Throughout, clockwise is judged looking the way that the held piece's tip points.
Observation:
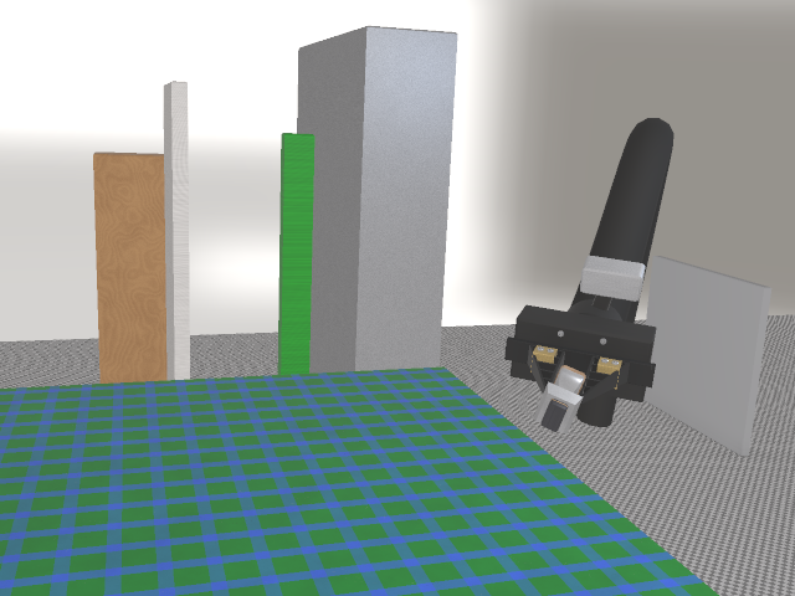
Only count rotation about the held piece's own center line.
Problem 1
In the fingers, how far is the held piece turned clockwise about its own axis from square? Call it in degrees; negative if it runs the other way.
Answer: -14
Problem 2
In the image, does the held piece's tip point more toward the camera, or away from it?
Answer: Toward
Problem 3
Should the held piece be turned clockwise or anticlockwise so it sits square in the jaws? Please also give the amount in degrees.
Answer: Clockwise, 14 deg
